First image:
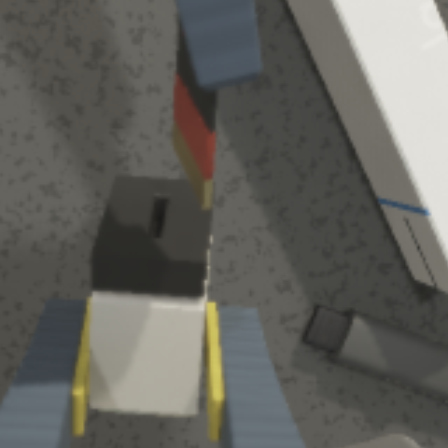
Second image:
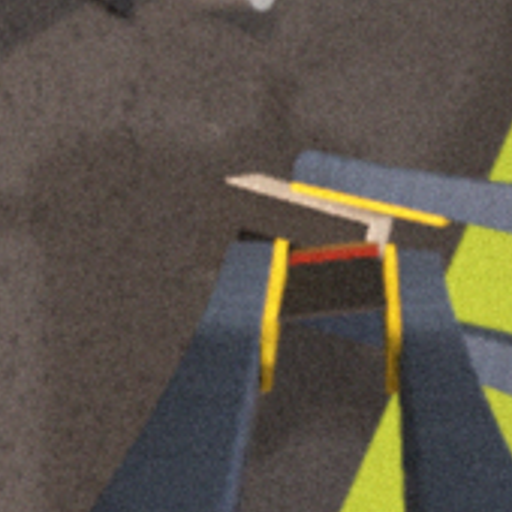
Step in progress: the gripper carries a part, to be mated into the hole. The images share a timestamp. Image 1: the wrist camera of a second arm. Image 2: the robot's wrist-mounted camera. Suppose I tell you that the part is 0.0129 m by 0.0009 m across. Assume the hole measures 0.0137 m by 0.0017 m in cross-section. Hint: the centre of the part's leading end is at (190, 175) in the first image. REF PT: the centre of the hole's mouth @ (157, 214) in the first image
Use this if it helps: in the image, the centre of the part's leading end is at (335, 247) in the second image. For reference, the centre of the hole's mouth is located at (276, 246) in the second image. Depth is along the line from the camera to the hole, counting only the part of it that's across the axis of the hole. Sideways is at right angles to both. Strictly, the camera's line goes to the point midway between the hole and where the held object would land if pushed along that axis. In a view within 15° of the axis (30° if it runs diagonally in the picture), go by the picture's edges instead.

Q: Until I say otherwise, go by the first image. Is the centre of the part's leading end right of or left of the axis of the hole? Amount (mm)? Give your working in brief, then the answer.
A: Tip at (190, 175), hole at (157, 214)
Gap along the axis ≈ 10.5 mm
Pushed straight in, it lands at (186, 256)
Its miss has a component of 30.3 px right
Scale that way ≈ 7.9 px/mm
Offset = 30.3 / 7.9 = 3.8 mm
Answer: 3.8 mm right
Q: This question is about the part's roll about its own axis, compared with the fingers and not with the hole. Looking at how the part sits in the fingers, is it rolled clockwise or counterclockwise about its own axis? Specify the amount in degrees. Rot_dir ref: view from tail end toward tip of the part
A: 9° counterclockwise
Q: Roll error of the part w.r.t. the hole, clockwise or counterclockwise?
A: Counterclockwise
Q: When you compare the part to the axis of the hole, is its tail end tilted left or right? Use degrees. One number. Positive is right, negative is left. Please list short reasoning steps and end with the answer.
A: Tip at (190, 175)
10 mm back along its center line: (194, 101)
If it were straight, that would be at (195, 91)
The difference has a component of 0.7 px left
At about 9.01 px/mm, that's 0.7 / 9.01 = 0.1 mm
Its tail end leans asin(0.1 / 10) = 1° that way, so its tip points right
Answer: -1
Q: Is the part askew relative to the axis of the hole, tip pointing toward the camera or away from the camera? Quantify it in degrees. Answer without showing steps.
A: 15° away
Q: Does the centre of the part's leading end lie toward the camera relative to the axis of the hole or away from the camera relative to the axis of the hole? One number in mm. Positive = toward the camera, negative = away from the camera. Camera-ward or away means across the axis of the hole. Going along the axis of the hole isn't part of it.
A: 12.0
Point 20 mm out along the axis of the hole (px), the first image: (164, 63)
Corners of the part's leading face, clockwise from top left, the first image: (172, 144), (179, 143), (211, 208), (203, 209)
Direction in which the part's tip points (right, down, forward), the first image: [-0.06, 0.71, 0.70]
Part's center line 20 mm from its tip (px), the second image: (334, 274)
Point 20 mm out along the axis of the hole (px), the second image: (233, 262)
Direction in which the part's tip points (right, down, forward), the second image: [-0.09, -0.20, 0.98]
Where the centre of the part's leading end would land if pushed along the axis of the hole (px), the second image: (352, 240)
